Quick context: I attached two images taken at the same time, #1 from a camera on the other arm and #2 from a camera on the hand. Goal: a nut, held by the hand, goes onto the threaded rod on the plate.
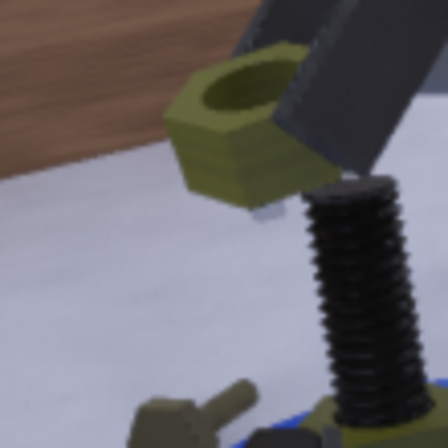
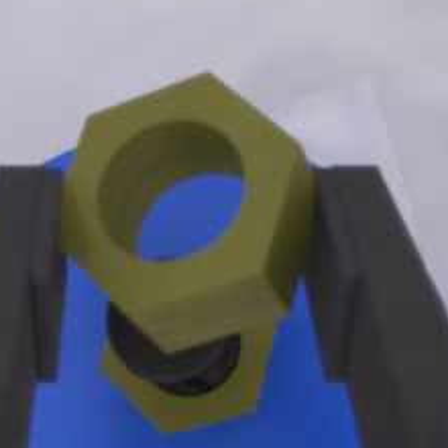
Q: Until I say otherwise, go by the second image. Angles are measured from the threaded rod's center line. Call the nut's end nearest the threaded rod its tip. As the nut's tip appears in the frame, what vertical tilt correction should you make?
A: Tip tilted up
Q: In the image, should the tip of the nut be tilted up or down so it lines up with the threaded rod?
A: up
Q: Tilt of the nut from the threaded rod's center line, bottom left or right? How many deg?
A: Right, 13°
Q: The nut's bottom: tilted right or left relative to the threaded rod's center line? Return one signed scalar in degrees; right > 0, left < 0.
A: 13
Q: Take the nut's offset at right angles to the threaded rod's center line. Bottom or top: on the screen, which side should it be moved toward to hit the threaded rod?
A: bottom
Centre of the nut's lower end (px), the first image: (277, 162)
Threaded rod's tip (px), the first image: (348, 185)
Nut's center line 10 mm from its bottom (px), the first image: (260, 105)
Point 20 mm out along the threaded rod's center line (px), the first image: (329, 58)
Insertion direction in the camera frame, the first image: [0.16, 0.97, 0.19]
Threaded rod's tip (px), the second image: (166, 319)
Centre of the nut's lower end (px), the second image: (204, 238)
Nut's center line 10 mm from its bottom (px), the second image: (179, 202)
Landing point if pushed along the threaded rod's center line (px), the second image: (207, 245)
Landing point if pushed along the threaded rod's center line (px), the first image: (283, 195)
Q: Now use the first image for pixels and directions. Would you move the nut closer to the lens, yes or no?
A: Yes
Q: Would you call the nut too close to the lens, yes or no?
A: No
